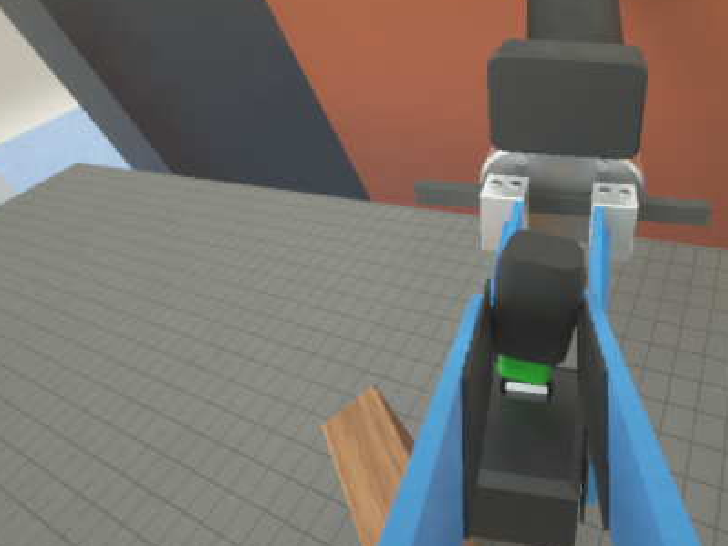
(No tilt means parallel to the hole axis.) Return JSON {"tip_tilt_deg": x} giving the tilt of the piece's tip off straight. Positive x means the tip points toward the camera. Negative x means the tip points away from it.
{"tip_tilt_deg": -2}

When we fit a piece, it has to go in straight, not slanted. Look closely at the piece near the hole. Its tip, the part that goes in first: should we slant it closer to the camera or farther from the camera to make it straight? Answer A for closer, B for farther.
A

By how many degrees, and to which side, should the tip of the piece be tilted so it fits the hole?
6° to the right

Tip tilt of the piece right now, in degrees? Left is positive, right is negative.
+6°

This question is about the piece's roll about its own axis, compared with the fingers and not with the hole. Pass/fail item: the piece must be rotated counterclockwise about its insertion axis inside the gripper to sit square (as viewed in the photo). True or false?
True

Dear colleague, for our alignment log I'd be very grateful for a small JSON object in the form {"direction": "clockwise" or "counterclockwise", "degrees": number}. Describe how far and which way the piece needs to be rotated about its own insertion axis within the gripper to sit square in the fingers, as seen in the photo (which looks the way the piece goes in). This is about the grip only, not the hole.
{"direction": "counterclockwise", "degrees": 12}

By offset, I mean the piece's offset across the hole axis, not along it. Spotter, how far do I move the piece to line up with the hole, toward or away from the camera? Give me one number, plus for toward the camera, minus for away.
+1.7 mm

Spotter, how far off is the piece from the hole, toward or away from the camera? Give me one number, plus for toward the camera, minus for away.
-1.7 mm
